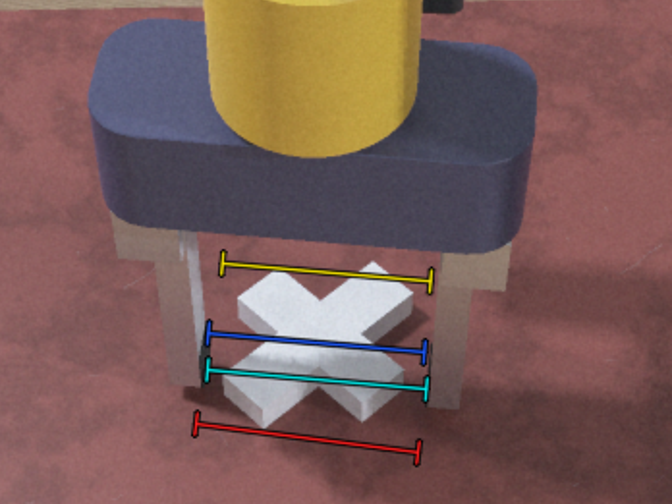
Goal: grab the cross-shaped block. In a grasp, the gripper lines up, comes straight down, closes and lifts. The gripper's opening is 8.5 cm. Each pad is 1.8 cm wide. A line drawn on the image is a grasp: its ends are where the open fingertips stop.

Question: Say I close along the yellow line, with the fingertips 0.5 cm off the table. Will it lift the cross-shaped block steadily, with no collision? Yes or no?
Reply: No
